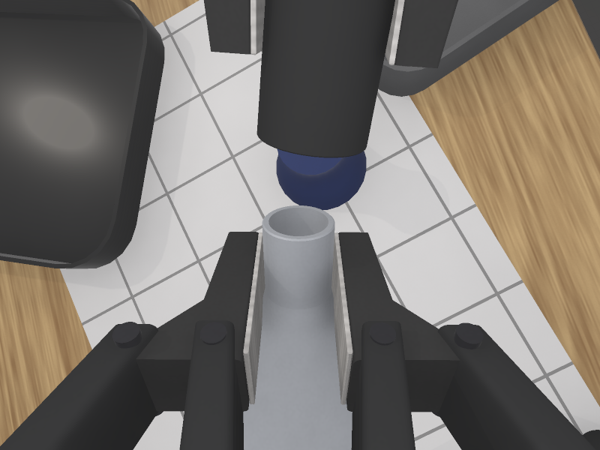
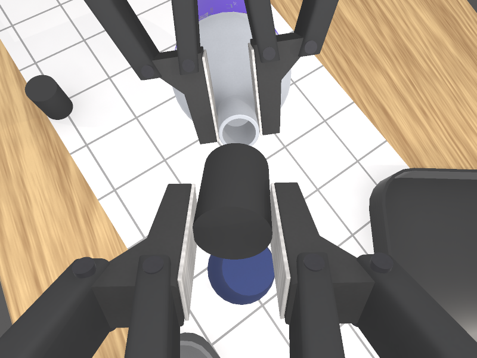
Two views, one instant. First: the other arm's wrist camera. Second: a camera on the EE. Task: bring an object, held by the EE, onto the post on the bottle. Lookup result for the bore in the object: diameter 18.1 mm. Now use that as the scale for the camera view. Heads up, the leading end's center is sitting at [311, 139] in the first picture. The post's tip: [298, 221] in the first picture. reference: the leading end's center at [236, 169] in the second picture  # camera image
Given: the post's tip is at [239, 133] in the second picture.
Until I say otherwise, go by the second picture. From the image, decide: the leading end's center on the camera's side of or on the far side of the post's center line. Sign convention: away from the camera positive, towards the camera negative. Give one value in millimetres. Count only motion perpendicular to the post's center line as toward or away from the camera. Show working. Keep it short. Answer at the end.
The second picture: leading end at [236, 169], post at [239, 133]
The first picture: leading end at [311, 139], post at [298, 221]
Let g be the gap along the axis, d the offset away from the second picture's camera, and s the offset to the right in the second picture
s ≈ -2.6 mm
In the second picture it looks 12.4 mm out along the axis: 0.51 g + 0.86 d + 0.02 s = 12.4
In the first picture it looks 17.1 mm out along the axis: 0.88 g + 0.48 d + 0.01 s = 17.1
Solving: g = 17.1 mm, d = 4.3 mm
Final answer: 4.3
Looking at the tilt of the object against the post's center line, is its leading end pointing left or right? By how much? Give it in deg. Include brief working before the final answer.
Leading end at [236, 169]
30 mm back along its center line: [232, 234]
If it were straight, that would be at [243, 232]
The difference has a component of 11.3 px left
At about 3.49 px/mm, that's 11.3 / 3.49 = 3.2 mm
Its rear end leans asin(3.2 / 30) = 6° that way, so its leading end points right
Final answer: Right, 6°
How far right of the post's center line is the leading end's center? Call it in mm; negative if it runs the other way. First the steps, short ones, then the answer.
Leading end at [236, 169], post at [239, 133]
Gap along the axis ≈ 17.1 mm
Pushed straight on, it lands at [233, 143]
Its miss has a component of 6.5 px left
Scale that way ≈ 2.53 px/mm
Offset = 6.5 / 2.53 = 2.6 mm
Final answer: -2.6
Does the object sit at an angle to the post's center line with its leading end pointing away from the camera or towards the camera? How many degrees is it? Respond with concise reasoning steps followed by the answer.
Leading end at [236, 169]
30 mm back along its center line: [232, 234]
If it were straight, that would be at [243, 232]
The difference has a component of 0.9 px away from the camera
At about 2.36 px/mm, that's 0.9 / 2.36 = 0.4 mm
Its rear end leans asin(0.4 / 30) = 1° that way, so its leading end points towards the camera
Final answer: Towards, 1°
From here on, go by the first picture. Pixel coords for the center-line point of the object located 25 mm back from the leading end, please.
[329, 3]
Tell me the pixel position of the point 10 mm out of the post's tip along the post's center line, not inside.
[298, 178]
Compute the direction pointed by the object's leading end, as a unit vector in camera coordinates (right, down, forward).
[-0.11, 0.87, 0.47]
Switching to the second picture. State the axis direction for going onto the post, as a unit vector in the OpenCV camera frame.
[-0.07, -0.62, 0.78]
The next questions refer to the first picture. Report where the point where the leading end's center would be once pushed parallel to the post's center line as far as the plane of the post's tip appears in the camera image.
[310, 212]
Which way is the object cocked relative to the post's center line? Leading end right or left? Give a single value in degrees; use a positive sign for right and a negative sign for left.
-6
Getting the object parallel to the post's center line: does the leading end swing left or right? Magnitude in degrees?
Right, 6°
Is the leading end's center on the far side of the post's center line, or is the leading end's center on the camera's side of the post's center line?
Far side
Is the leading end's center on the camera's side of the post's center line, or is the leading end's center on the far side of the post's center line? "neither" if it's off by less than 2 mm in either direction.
Far side
